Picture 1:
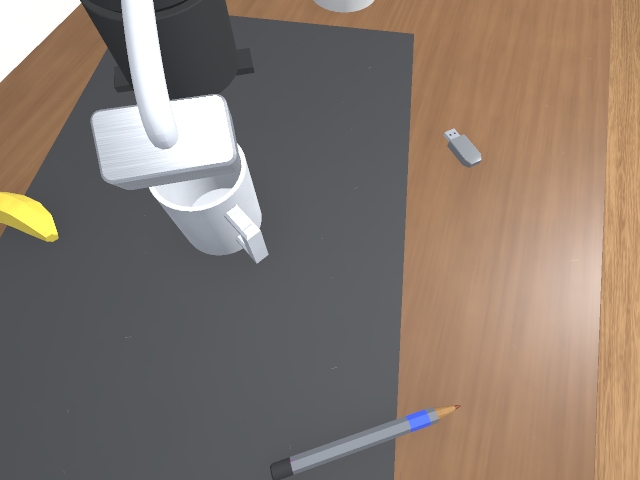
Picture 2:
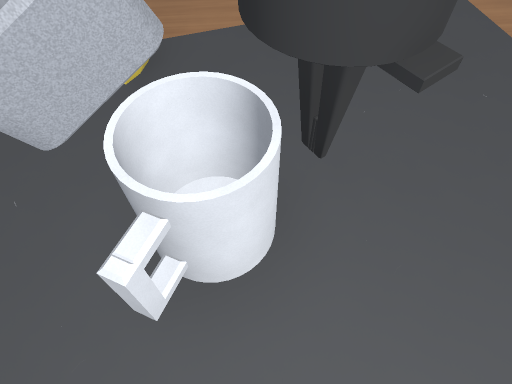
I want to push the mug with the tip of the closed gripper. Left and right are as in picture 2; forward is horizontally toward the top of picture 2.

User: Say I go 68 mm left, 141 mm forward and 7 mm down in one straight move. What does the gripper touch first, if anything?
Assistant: Nothing
